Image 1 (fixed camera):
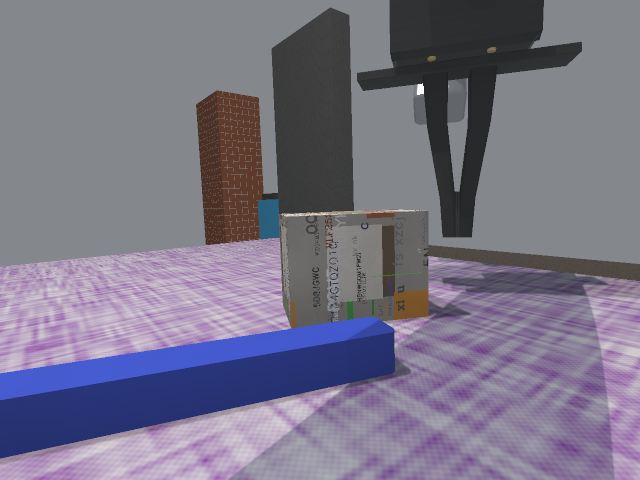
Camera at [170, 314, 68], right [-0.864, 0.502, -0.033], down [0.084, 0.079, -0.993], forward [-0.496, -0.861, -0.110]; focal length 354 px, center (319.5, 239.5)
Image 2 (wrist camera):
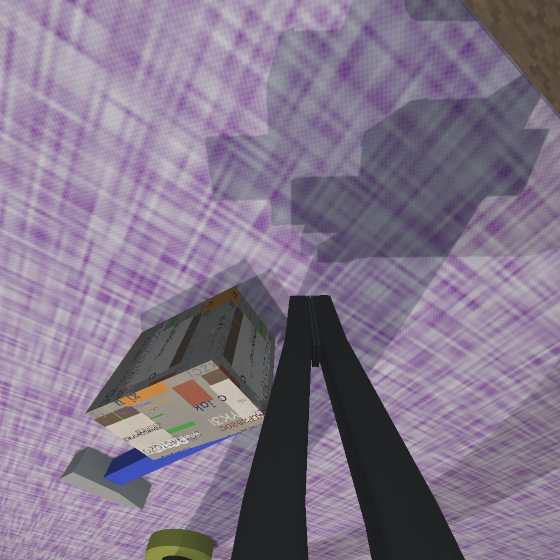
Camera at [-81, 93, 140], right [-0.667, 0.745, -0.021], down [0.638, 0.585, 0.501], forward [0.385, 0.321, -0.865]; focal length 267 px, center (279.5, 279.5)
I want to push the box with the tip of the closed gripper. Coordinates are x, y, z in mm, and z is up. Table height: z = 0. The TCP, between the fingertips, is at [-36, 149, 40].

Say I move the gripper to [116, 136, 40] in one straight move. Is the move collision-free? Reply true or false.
false

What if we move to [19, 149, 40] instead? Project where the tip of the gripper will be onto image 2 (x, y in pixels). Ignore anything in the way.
[237, 366]

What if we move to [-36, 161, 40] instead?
[328, 319]

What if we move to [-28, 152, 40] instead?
[302, 318]

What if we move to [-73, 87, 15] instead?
[262, 131]

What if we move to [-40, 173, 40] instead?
[352, 327]

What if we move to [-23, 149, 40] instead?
[290, 321]
